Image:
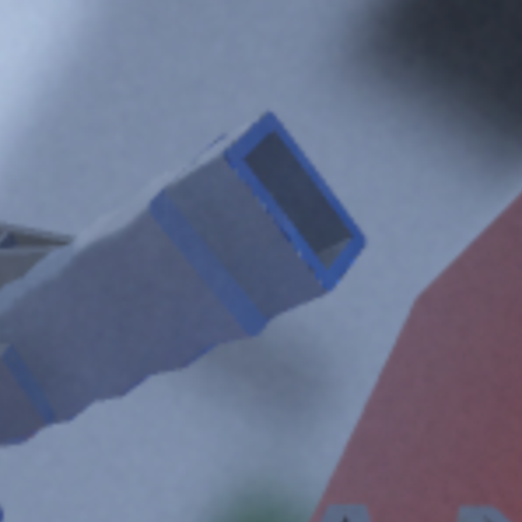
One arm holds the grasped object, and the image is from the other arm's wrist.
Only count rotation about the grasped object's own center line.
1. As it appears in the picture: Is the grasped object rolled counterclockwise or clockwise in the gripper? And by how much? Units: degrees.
Clockwise, 6°
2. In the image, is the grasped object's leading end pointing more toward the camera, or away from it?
Toward
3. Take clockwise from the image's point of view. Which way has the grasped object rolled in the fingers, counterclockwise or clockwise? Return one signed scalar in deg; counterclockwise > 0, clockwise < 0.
-6
